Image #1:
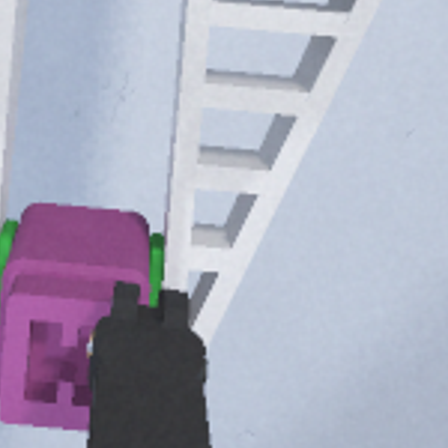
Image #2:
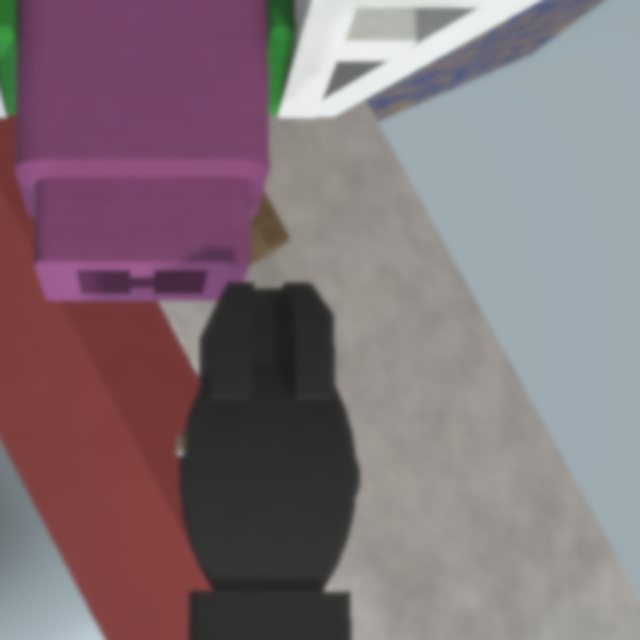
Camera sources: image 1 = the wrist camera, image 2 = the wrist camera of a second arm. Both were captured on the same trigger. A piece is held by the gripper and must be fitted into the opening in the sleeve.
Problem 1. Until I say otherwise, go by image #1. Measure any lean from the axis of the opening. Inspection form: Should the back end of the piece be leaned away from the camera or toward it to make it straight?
The back end should be leaned 2° away from the camera.

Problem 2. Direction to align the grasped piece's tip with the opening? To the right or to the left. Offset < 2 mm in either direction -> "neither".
Left

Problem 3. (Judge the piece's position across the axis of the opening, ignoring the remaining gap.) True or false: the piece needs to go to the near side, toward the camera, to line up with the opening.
False

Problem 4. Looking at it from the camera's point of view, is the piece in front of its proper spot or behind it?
front
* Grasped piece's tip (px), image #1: (146, 314)
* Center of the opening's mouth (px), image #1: (67, 364)
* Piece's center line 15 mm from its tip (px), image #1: (146, 369)
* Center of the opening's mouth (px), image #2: (142, 282)
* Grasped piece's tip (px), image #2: (263, 291)
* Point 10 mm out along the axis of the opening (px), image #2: (142, 413)
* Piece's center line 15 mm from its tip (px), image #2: (266, 503)
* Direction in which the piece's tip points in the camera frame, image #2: [0.00, -0.98, 0.19]
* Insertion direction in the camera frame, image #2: [0.00, -0.99, 0.15]
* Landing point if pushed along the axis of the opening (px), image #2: (263, 261)
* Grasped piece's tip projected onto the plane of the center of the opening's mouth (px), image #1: (146, 306)

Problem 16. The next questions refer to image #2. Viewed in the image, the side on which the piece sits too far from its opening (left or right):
Right
